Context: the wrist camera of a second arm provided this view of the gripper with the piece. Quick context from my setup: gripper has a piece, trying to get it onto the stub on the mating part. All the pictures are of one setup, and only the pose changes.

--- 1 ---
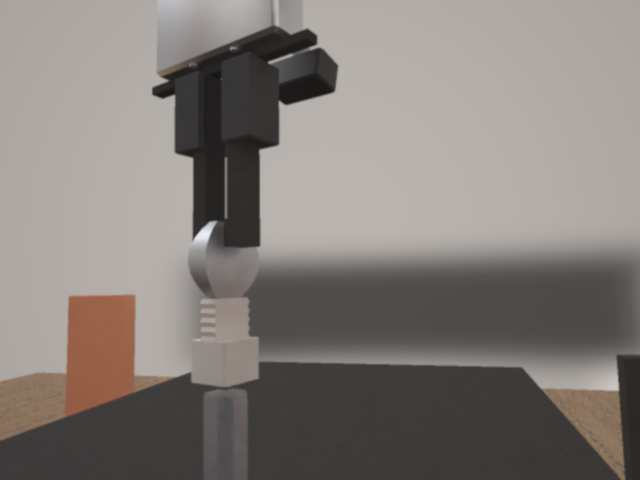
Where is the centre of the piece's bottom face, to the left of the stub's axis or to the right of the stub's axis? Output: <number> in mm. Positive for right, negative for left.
0.0

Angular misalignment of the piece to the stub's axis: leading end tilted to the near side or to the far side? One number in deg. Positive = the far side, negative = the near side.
0

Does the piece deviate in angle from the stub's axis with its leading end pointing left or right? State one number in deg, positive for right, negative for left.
0

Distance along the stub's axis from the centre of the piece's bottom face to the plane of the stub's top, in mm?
7.0 mm

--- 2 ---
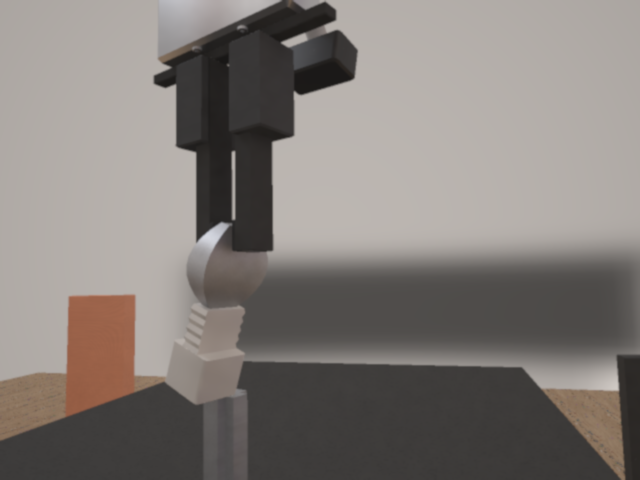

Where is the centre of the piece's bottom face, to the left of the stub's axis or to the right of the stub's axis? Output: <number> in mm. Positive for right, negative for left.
-13.4

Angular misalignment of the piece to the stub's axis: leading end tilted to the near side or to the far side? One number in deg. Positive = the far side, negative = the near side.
15

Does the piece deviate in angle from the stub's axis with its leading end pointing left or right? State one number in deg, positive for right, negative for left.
-13

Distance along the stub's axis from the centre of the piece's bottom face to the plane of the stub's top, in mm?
6.4 mm

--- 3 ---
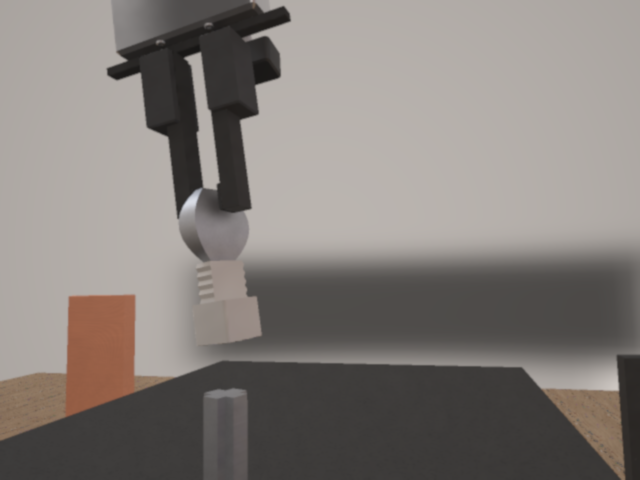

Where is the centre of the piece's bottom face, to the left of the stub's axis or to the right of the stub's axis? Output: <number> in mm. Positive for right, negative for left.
2.3

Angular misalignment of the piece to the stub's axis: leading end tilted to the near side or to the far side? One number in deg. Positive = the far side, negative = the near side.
-3

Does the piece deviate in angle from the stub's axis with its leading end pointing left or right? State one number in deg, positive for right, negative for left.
7

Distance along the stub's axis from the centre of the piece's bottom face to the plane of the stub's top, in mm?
28.4 mm

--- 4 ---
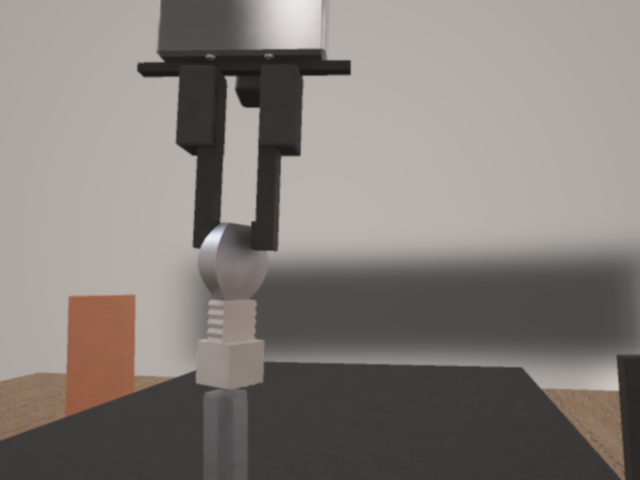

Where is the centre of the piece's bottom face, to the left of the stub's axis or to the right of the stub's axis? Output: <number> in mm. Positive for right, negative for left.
2.3

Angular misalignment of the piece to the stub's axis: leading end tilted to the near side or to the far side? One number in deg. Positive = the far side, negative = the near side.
1

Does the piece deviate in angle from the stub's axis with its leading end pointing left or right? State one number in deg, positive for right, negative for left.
-3

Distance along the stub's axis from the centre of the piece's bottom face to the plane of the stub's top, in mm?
6.0 mm

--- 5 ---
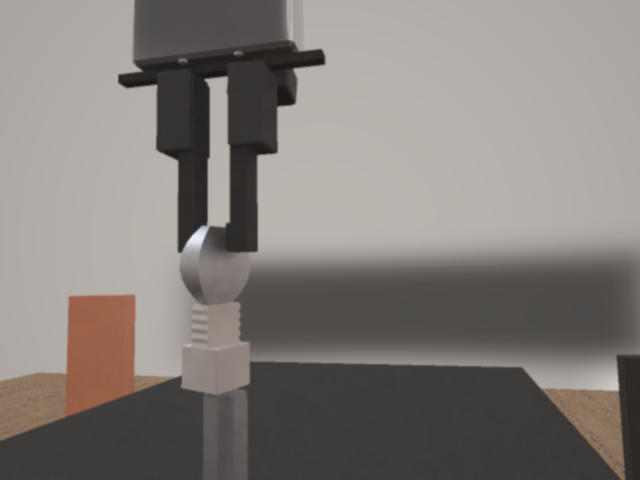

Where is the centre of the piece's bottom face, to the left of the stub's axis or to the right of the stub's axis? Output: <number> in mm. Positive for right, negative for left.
-5.2

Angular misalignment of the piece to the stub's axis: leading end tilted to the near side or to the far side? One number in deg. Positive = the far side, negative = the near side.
3

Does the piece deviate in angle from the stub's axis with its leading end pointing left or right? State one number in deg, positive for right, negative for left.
-1

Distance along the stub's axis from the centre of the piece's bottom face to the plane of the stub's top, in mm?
4.3 mm

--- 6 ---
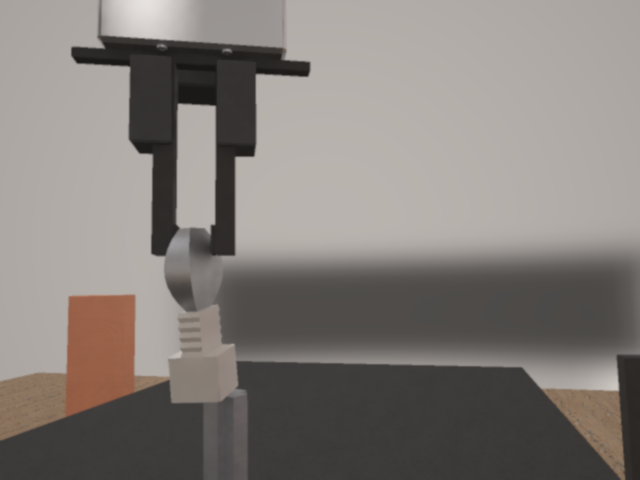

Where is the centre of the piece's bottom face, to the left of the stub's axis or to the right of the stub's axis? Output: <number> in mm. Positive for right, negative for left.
-10.4

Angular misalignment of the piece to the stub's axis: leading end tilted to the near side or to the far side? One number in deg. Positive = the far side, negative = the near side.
4

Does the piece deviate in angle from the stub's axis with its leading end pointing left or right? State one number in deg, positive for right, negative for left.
5

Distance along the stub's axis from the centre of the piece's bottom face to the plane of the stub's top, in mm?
2.5 mm

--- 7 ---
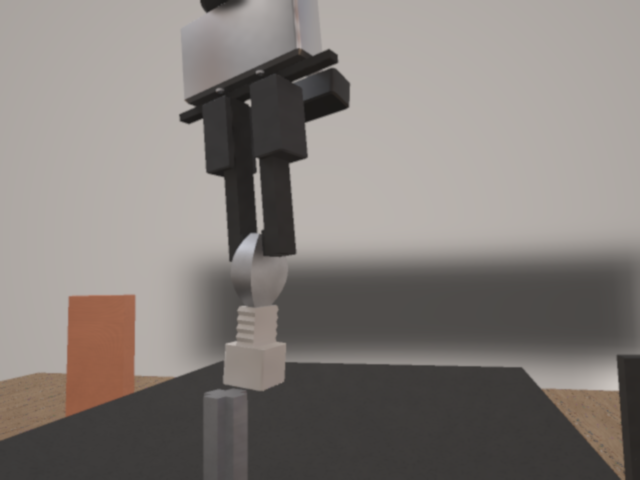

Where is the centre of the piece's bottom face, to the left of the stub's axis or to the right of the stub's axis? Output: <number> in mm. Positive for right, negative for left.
16.4

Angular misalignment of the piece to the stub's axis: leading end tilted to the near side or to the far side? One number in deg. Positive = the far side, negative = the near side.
4

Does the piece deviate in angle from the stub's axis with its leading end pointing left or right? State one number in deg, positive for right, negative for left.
-4

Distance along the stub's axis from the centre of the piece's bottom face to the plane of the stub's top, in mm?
1.8 mm

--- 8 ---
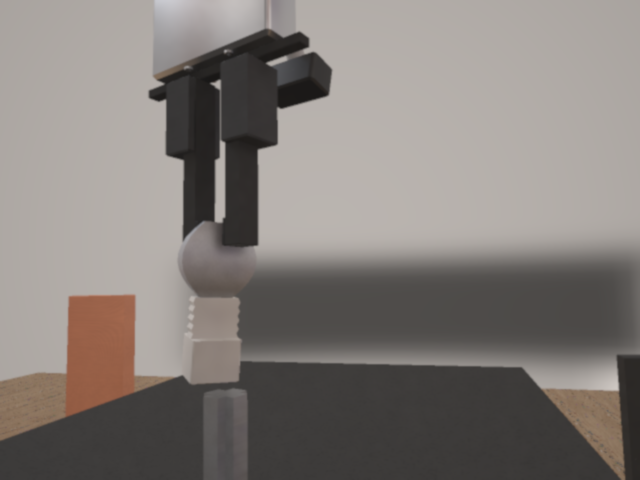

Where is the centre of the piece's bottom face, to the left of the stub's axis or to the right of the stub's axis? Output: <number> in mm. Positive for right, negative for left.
-8.9

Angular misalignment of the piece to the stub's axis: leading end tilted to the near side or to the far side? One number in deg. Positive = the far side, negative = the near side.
4

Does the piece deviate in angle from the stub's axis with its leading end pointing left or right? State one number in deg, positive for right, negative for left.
-4

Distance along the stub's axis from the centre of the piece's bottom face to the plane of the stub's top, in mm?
7.9 mm
